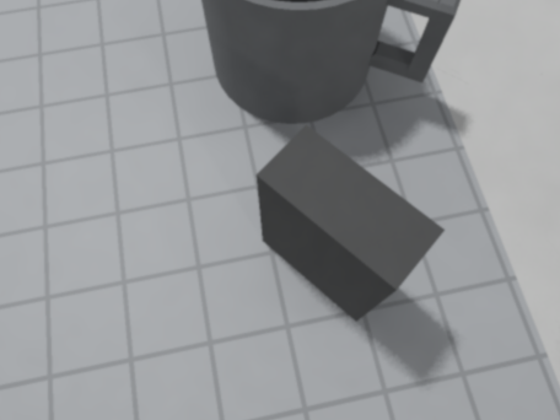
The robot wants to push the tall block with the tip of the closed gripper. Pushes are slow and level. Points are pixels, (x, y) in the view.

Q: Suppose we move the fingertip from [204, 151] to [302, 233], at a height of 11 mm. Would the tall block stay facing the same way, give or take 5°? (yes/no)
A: yes
